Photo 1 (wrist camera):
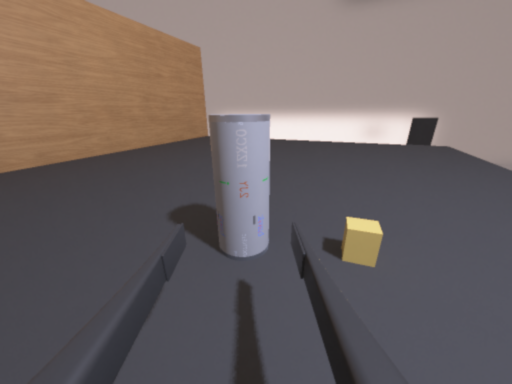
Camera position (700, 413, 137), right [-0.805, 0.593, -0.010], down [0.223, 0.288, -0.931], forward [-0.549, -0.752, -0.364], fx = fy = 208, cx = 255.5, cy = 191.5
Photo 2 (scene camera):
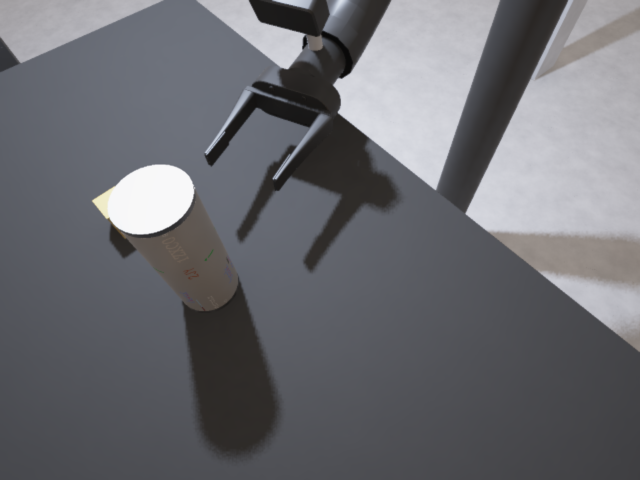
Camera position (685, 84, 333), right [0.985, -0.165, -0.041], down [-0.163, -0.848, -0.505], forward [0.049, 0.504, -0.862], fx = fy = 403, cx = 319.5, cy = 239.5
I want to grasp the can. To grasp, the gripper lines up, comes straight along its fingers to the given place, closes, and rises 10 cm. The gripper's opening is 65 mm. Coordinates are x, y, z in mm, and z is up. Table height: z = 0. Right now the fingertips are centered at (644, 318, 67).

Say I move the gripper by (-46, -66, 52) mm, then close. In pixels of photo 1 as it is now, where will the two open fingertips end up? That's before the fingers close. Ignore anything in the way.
(203, 132) and (277, 131)

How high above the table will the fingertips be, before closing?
119 mm

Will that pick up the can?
Yes.

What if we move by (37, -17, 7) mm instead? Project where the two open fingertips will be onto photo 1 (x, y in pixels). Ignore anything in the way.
(108, 232) and (223, 230)

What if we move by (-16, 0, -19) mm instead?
(211, 250) and (305, 248)

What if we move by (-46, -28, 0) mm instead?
(228, 200) and (305, 199)

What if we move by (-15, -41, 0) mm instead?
(186, 205) and (267, 203)
